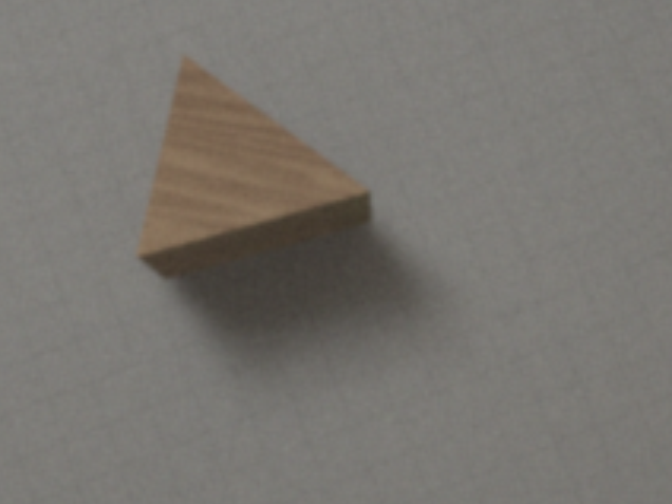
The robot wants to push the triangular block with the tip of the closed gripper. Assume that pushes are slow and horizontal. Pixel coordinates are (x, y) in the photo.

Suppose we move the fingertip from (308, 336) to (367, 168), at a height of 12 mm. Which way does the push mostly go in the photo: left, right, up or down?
up

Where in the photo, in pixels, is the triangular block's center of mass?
(239, 183)

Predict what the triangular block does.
It slides, and turns counterclockwise by about 45° (seen from above).
